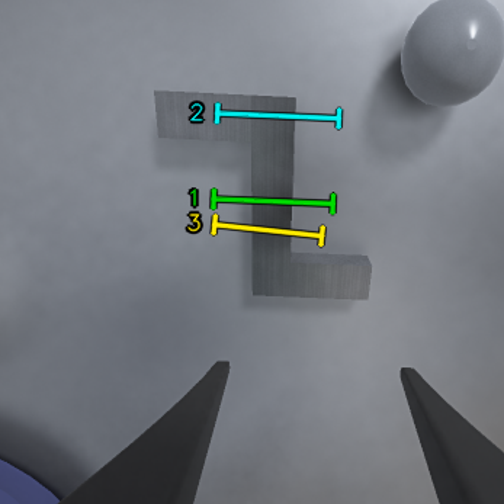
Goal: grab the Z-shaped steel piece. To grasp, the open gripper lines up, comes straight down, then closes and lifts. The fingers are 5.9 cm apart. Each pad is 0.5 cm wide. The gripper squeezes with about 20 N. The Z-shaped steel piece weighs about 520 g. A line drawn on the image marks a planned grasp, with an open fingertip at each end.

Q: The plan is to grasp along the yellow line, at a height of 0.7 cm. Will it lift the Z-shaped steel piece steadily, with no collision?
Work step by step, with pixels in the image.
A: Open fingertips: (214, 224) and (321, 236)
Way in: clear.
The fingers overlap it by 1.0 cm from their tips.
Width at the pads: 1.9 cm
Once gripped, the pads press on it head-on.
Weight: about 520 g
Center of mass: (273, 202), 1.6 cm horizontally from the middle of where it's gripped
The pads can hold that.
Answer: Yes
